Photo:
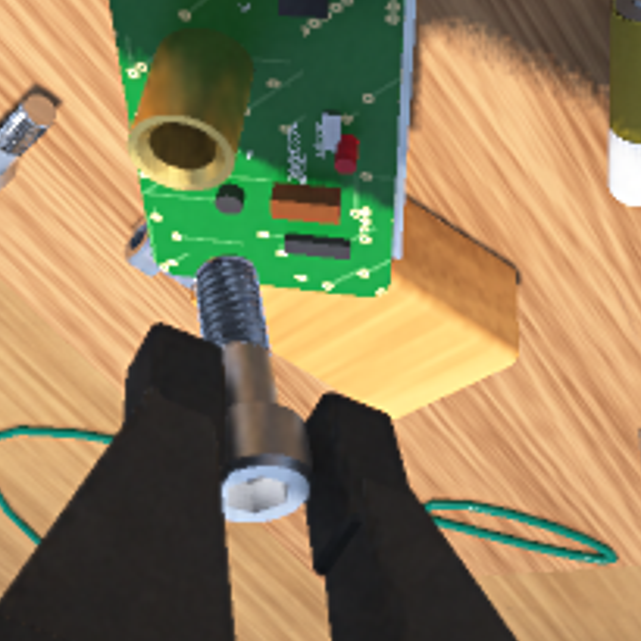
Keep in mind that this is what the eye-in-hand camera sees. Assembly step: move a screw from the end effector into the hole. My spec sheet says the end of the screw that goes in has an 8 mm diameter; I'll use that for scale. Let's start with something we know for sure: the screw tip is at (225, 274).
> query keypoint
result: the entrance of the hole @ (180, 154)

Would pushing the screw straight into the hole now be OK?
Not yet. Swing the screw's rear end 15 degrees left and 6 degrees away from the camera, pivoting on its leading end. Move the screw 8.9 mm left and 9.4 mm towards the camera. Then guide it straight in.
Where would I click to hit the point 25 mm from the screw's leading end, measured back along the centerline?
(252, 461)
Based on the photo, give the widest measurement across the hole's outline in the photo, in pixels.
69 px
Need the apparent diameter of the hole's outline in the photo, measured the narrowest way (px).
45 px
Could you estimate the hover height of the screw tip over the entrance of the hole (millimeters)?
9.1 mm
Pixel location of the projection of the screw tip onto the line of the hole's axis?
(165, 210)
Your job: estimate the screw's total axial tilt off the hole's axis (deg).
17 degrees
